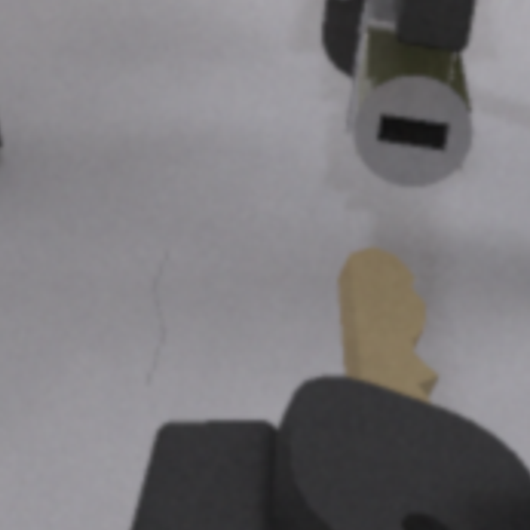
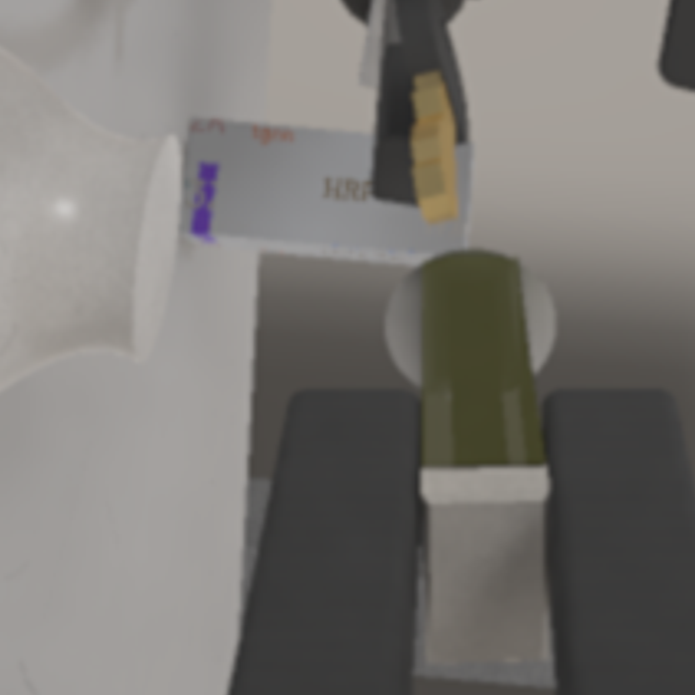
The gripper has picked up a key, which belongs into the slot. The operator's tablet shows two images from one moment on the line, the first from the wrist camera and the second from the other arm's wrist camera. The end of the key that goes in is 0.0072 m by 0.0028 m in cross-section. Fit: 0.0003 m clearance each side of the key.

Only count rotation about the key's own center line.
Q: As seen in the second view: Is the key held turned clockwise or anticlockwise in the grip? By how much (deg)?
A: Anticlockwise, 26°

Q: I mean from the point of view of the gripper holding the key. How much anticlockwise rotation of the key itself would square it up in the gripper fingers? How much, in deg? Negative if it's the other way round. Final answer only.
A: 26
